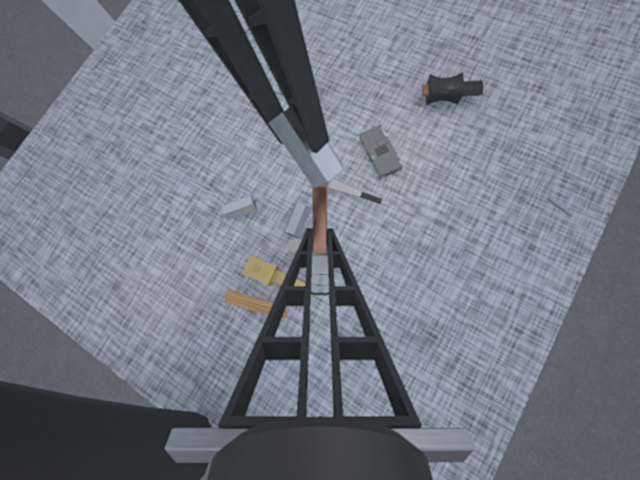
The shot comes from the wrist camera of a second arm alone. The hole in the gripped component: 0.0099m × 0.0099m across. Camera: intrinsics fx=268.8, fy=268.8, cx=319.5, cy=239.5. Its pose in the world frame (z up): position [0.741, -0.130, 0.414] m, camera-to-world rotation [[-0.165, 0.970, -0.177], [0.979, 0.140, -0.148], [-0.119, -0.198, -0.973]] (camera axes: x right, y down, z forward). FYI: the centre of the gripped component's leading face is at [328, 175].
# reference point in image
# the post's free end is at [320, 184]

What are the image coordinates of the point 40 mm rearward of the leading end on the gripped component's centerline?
[287, 113]
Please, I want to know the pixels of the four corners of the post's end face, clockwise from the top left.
[313, 181], [328, 181], [327, 187], [311, 186]
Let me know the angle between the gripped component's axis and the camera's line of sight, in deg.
76 deg
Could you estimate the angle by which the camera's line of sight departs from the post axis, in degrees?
68 deg
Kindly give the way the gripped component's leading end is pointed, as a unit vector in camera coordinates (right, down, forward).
[0.55, 0.73, 0.41]
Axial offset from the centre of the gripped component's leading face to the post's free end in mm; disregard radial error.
6 mm
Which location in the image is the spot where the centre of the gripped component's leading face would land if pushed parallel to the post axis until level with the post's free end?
[327, 185]
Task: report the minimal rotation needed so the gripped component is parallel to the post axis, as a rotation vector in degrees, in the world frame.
[-23, -4, -24]
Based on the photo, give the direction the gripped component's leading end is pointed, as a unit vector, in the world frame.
[0.54, 0.58, -0.61]
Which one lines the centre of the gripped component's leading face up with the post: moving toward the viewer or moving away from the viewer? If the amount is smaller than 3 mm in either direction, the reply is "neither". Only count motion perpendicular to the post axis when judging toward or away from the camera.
neither
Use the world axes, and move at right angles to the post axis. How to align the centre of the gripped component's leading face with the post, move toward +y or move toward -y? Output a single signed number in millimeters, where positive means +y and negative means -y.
-5
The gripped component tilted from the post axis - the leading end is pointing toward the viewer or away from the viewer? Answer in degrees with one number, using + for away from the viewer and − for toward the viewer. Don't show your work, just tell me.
-3
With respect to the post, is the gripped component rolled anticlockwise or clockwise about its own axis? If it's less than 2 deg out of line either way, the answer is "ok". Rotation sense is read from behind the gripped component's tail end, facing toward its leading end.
clockwise
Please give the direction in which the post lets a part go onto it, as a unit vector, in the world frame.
[0.71, 0.03, -0.70]
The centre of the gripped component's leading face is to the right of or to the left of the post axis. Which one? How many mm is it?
right, 5 mm
